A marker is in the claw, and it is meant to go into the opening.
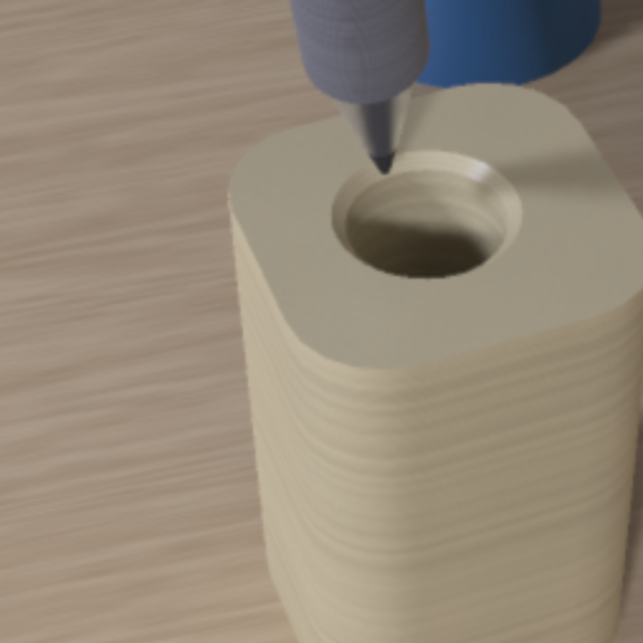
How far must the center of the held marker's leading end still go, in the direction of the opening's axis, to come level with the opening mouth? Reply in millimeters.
2.8 mm
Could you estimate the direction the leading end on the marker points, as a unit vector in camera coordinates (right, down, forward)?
[0.08, 0.36, 0.93]
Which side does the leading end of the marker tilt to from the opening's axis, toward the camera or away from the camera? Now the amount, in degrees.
away, 17°
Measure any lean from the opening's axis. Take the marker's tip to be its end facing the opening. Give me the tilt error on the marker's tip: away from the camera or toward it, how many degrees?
Away from the camera, 17°
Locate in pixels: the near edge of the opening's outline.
[428, 269]
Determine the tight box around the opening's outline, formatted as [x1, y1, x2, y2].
[345, 159, 508, 269]
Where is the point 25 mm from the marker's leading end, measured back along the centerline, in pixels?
[362, 28]
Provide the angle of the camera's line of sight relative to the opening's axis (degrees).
49°
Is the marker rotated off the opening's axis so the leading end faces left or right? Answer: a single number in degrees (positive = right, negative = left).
+4
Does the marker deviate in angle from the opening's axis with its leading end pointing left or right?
right
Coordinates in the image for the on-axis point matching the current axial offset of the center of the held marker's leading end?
[426, 193]
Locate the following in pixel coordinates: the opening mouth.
[426, 213]
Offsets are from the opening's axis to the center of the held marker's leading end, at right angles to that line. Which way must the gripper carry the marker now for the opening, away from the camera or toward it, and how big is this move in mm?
Toward the camera, 4.0 mm.
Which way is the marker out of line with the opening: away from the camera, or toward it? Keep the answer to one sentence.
It is out of line away from the camera.
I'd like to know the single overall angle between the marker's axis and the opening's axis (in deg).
18°
